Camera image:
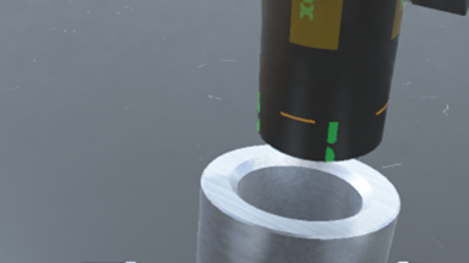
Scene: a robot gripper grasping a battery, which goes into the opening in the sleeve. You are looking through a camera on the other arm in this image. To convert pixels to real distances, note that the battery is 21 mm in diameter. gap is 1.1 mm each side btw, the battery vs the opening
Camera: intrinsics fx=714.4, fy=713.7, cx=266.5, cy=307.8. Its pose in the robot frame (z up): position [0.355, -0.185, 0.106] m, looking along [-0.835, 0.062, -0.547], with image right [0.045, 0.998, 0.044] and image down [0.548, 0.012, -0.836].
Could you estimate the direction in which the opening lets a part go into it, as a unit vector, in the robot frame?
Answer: [-0.05, -0.06, -1.00]
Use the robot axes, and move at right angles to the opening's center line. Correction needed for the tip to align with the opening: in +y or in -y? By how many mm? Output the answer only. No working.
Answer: -y, 1.2 mm
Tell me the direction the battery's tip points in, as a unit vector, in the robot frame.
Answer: [-0.16, 0.01, -0.99]
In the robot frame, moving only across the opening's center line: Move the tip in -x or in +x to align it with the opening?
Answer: -x
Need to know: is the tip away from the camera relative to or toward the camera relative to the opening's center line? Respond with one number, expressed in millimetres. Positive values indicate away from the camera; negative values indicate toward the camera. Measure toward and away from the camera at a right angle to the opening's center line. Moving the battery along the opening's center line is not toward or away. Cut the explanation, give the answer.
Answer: -3.5
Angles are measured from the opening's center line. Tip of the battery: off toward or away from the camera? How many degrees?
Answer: Away, 7°
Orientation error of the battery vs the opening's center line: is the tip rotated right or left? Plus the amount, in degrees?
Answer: Right, 3°
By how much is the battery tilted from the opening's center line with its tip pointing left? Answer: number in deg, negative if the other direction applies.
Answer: -3
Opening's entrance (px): [301, 185]
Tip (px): [319, 131]
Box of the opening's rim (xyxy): [237, 158, 364, 216]
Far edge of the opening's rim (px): [305, 159]
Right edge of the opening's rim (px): [364, 194]
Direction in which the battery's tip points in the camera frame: [-0.04, 0.74, 0.68]
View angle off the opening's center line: 64°
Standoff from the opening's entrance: 12.1 mm
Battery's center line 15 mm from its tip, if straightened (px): [334, 39]
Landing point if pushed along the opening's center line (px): [309, 195]
